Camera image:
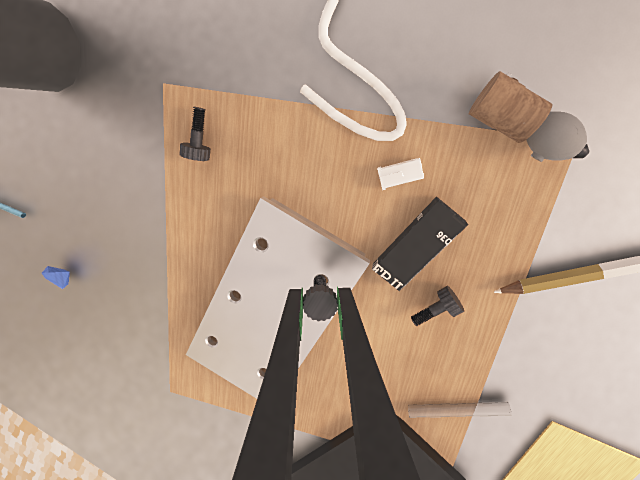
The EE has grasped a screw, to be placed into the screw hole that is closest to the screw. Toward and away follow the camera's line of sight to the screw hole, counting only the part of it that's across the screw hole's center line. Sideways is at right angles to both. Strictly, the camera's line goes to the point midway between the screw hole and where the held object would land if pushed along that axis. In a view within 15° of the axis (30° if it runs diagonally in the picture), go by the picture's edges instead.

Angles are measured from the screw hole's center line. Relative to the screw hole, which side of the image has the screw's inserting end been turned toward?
Left
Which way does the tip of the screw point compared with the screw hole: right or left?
Left
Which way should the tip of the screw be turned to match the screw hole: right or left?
Right
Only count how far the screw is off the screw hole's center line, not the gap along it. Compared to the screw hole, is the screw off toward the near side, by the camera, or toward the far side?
Toward the near side, 6.9 mm.
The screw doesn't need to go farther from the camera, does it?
Yes, it does.
